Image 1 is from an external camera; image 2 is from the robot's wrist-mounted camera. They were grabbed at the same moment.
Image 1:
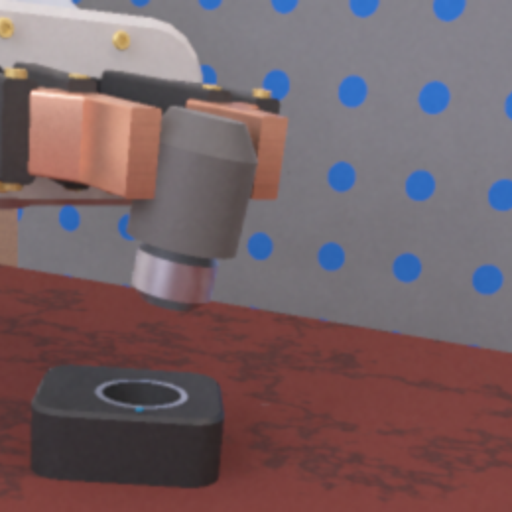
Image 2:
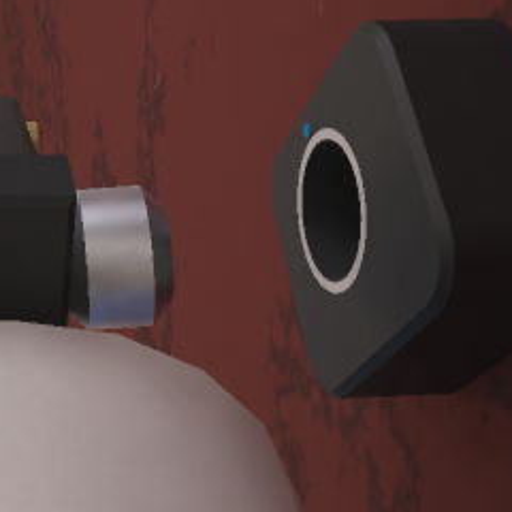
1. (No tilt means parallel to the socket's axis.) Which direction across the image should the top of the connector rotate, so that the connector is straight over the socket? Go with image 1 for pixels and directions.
Left
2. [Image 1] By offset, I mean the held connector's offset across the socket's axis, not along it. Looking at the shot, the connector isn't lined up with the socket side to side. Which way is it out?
Right
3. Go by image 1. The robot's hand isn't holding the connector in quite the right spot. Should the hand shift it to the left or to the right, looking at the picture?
It should shift it to the left.
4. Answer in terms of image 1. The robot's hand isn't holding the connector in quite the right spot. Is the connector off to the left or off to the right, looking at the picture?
It's off to the right.
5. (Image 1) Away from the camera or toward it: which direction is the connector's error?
Away from the camera.
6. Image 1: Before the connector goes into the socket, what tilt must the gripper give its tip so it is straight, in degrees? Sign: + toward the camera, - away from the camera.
+2°
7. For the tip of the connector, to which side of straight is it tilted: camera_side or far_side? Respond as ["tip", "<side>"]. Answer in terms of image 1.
["tip", "far_side"]
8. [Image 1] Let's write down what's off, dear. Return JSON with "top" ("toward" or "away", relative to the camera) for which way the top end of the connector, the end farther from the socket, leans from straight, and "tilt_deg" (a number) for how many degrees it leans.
{"top": "toward", "tilt_deg": 2}
